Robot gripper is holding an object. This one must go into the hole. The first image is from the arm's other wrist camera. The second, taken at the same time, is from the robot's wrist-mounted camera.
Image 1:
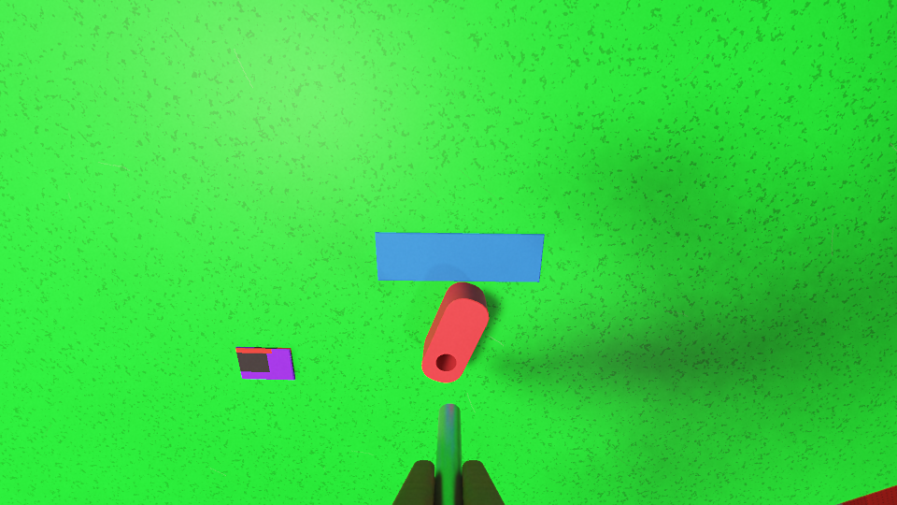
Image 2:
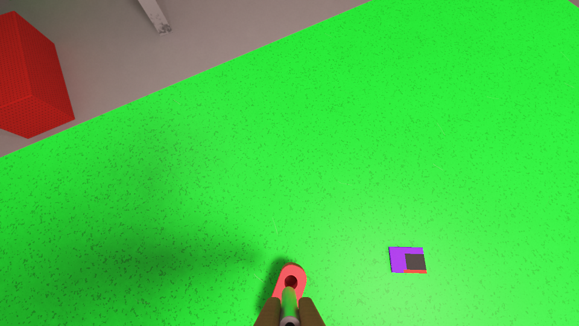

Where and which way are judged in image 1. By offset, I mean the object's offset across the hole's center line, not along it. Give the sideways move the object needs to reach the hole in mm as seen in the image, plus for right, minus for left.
-1.9 mm
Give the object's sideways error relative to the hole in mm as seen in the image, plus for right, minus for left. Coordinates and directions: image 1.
+1.9 mm
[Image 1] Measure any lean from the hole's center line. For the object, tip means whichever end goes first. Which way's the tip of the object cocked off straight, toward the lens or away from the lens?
Away
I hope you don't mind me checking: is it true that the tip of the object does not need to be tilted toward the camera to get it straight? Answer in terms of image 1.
No
